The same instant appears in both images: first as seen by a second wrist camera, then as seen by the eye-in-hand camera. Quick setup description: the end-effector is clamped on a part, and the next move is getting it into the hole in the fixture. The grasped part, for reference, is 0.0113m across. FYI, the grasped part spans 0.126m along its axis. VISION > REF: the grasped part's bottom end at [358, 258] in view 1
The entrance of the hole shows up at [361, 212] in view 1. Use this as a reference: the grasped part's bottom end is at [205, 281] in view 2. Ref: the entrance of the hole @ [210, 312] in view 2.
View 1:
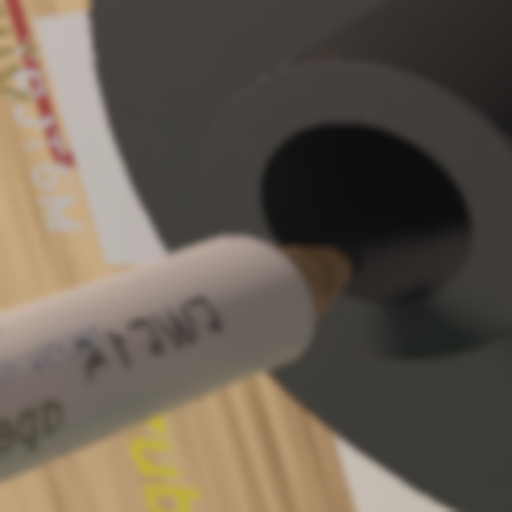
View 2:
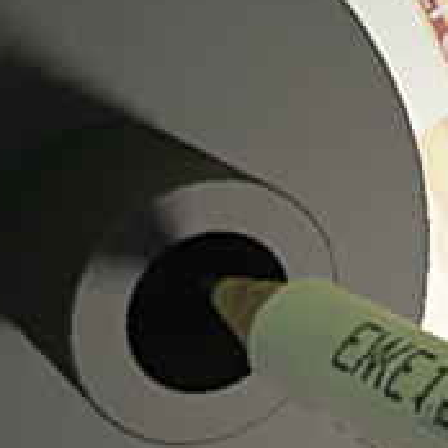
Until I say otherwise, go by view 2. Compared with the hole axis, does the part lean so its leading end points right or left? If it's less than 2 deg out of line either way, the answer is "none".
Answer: Left

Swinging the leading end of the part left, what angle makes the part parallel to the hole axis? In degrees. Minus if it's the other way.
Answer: -9

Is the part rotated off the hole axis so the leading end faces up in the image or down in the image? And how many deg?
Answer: Up, 4 deg

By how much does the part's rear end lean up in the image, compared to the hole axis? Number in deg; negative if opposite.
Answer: -4

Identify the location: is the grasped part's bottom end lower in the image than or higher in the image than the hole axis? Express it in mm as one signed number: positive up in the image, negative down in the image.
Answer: 3.9

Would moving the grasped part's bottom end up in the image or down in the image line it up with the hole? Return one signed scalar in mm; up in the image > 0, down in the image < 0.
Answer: -3.9
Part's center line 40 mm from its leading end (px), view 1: [88, 361]
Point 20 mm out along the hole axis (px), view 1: [271, 286]
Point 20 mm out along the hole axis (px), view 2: [287, 368]
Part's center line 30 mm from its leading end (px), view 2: [375, 375]
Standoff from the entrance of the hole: 1.4 mm
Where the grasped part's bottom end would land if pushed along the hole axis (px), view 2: [200, 278]
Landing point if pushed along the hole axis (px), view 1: [364, 253]

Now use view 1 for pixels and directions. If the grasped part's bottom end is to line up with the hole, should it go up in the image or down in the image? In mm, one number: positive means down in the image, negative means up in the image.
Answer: -3.9
